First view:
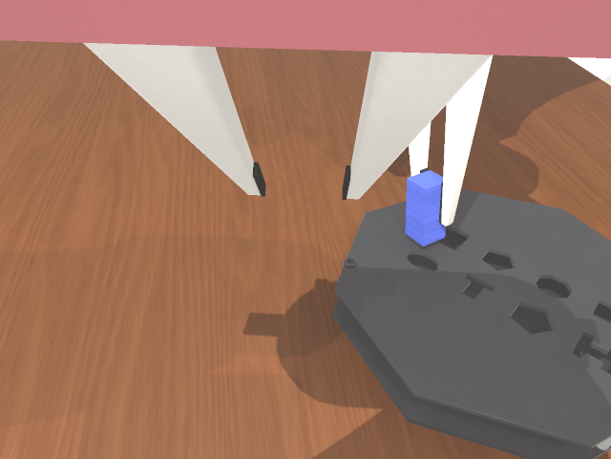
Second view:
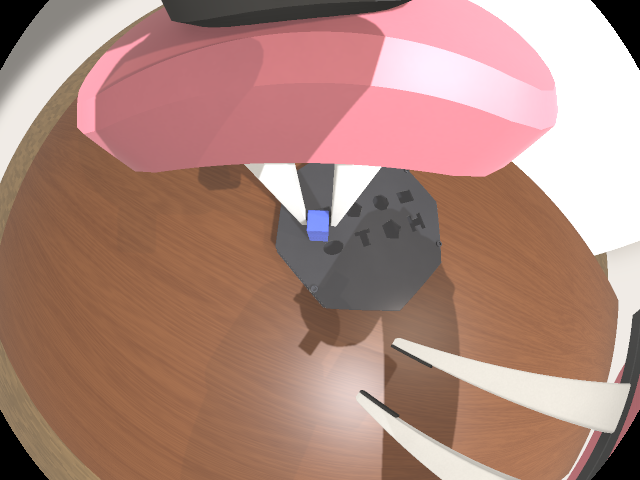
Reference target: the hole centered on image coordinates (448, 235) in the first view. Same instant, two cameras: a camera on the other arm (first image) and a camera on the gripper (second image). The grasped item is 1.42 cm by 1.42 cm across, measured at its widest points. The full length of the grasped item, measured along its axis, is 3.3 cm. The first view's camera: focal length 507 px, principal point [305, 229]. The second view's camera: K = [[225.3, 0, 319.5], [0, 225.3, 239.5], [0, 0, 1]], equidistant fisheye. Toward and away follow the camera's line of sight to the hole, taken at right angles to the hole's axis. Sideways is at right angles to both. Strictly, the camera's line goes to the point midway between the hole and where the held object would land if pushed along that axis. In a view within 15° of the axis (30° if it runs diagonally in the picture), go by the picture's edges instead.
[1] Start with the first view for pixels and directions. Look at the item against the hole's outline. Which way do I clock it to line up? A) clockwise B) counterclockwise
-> B
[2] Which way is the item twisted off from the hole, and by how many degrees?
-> Clockwise, 20.7°
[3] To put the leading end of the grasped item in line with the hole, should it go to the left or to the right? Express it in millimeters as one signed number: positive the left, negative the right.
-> -12
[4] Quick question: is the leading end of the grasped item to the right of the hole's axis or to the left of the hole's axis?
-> left
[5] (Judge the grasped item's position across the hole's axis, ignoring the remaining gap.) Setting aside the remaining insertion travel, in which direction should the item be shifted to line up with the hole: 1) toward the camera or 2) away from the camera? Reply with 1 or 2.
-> 2
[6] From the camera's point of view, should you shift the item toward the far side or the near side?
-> The far side
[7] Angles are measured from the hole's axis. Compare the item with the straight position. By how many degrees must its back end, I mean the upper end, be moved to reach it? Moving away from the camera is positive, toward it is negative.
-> -2.8°
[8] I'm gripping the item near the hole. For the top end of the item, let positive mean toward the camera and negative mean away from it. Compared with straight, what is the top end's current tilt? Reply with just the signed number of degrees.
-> -2.8
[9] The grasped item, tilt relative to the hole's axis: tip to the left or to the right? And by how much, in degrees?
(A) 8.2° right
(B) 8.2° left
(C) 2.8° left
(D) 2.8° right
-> A
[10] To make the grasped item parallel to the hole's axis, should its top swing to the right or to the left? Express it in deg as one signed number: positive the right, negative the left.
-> +8.2
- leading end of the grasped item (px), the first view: [424, 236]
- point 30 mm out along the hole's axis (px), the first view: [461, 188]
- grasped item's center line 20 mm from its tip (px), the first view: [426, 202]
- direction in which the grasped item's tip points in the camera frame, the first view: [0.08, 0.84, 0.54]
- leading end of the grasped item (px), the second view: [319, 232]
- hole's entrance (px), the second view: [323, 217]
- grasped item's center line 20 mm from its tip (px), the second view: [318, 225]
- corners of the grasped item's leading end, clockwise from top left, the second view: [311, 223], [328, 224], [327, 241], [310, 240]
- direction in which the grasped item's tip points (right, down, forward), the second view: [0.02, 0.20, 0.98]
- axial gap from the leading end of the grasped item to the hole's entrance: 3 mm
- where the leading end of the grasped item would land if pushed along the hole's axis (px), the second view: [319, 233]
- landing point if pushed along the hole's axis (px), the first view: [423, 240]
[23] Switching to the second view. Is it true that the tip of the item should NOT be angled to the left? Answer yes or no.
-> no
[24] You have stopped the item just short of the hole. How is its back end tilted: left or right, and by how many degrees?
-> Left, 6.6°
